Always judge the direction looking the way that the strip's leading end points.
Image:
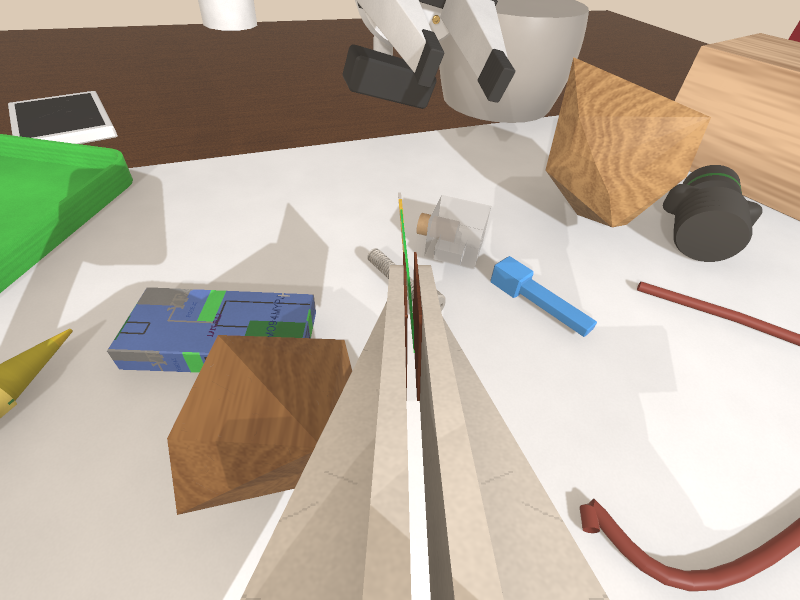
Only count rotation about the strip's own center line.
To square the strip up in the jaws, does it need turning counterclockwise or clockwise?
Clockwise
